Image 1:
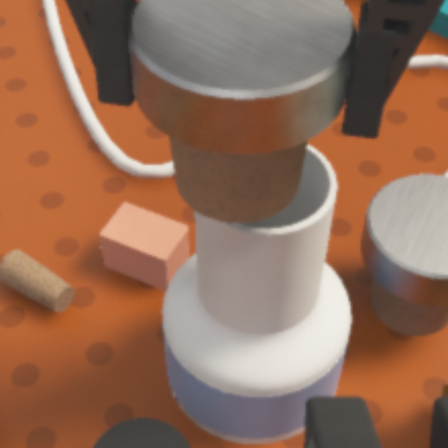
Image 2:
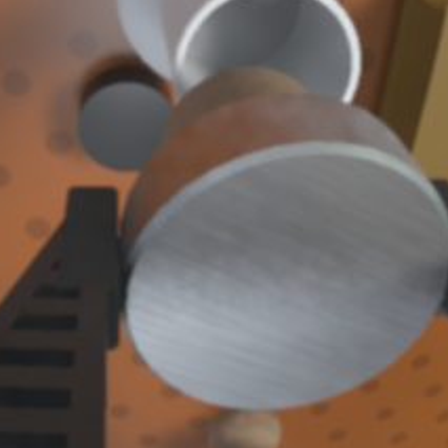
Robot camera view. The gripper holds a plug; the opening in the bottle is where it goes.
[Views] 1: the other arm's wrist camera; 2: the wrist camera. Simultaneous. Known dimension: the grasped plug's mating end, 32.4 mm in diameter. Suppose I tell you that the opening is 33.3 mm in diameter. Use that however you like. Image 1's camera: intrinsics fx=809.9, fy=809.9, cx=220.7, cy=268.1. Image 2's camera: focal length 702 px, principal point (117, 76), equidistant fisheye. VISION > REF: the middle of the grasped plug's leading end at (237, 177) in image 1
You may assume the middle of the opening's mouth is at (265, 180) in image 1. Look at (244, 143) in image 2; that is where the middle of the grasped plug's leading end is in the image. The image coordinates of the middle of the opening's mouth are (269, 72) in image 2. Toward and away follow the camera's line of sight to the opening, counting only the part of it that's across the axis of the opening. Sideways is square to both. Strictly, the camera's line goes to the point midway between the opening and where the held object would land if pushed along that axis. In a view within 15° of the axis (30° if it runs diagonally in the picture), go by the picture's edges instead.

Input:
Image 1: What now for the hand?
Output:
Shift the plug 7.0 mm right and 9.1 mm away from the camera. Then slide it straight in.
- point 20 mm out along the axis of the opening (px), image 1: (269, 119)
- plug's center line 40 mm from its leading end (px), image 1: (241, 34)
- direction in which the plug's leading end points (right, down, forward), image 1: [-0.01, 0.63, 0.78]
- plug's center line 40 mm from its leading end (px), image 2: (290, 284)
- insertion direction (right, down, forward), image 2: [0.00, -0.38, 0.92]
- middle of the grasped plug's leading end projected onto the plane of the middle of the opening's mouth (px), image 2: (236, 120)
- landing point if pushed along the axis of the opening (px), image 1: (236, 204)

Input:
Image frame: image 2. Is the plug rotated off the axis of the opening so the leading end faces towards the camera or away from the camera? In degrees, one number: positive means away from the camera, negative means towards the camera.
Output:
0

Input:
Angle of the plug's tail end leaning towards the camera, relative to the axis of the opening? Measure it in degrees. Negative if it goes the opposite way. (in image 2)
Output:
0
